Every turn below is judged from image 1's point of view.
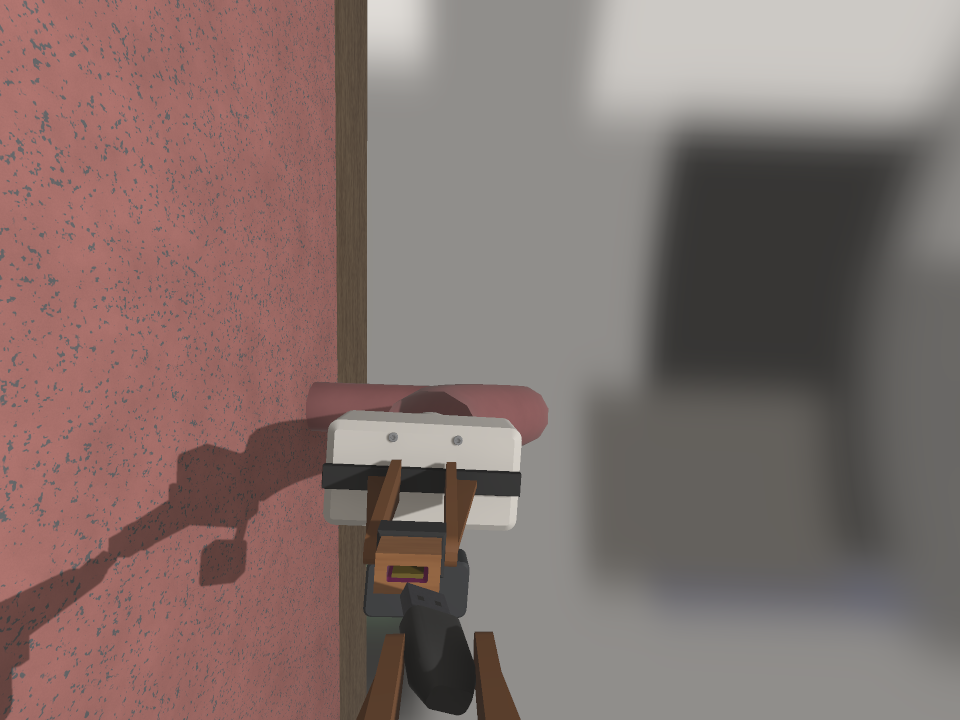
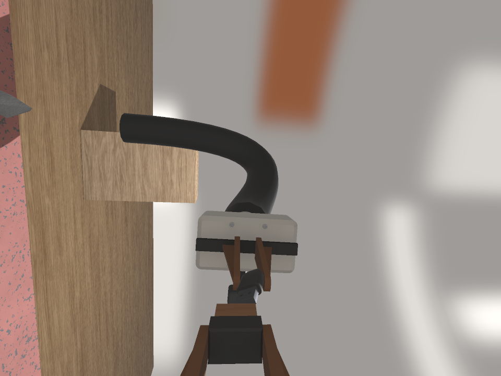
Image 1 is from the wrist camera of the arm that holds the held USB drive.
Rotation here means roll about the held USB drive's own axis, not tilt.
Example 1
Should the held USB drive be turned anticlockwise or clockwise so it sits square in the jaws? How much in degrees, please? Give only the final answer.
Anticlockwise, 27°
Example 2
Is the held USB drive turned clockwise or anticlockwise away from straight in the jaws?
Clockwise
